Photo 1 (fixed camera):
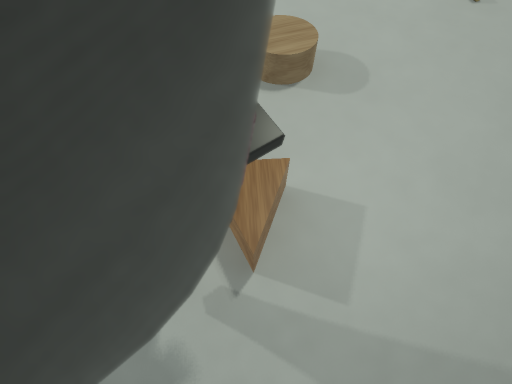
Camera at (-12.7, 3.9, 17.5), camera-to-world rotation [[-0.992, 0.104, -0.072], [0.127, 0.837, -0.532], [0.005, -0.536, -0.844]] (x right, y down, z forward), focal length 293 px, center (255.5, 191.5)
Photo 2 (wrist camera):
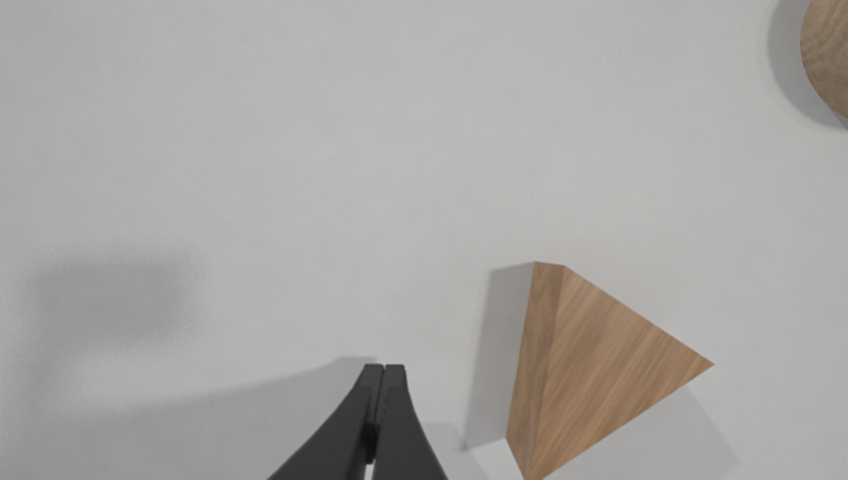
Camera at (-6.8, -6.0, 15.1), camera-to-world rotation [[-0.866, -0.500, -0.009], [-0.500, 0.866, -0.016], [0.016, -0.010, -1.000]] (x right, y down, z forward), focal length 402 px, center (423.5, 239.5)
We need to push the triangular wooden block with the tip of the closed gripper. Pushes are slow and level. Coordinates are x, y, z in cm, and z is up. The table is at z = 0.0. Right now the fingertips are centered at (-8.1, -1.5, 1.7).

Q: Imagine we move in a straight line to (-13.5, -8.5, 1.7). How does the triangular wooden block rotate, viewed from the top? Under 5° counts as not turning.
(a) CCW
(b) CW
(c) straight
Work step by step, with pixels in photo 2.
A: The push goes from (384, 380) to (628, 281).
In photo 2, it goes mostly right.
The center of mass is at (581, 357).
The push's line passes above the center of mass.
Pushing right, above the center of mass, turns it clockwise.
Answer: b
